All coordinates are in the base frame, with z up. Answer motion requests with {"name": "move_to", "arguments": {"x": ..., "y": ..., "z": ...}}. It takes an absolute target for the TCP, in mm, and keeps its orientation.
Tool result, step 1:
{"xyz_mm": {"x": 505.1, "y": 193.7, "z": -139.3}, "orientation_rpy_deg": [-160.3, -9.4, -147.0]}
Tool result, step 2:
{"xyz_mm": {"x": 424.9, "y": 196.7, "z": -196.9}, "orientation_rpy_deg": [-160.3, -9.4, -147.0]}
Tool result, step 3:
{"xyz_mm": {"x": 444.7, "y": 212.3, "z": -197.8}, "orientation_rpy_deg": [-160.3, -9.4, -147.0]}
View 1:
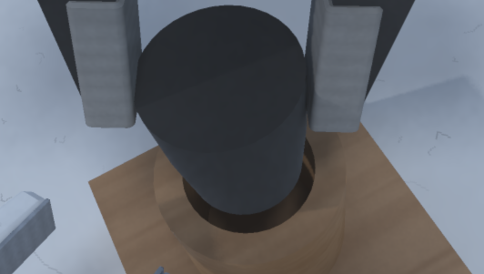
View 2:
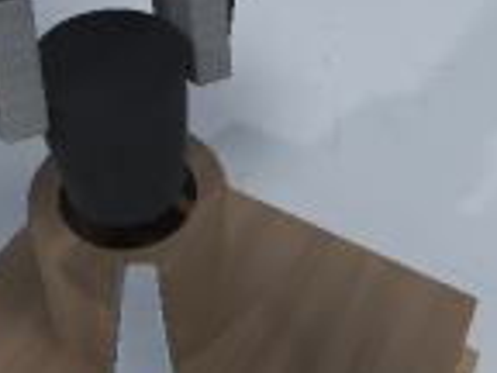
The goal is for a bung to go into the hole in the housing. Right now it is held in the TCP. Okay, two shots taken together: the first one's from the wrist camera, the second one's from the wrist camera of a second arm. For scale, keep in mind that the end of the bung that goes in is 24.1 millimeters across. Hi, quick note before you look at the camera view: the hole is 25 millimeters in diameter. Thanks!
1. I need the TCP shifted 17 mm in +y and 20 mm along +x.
{"name": "move_to", "arguments": {"x": 464.7, "y": 229.3, "z": -197.8}}
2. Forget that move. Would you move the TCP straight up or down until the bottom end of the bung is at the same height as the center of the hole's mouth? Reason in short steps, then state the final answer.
Now at {"x": 444.7, "y": 212.3, "z": -197.8}
Move by {"x": 0.0, "y": 0.0, "z": -3.4}
x: 444.7 + 0.0 = 444.7
y: 212.3 + 0.0 = 212.3
z: -197.8 - 3.4 = -201.2
Answer: {"name": "move_to", "arguments": {"x": 444.7, "y": 212.3, "z": -201.2}}
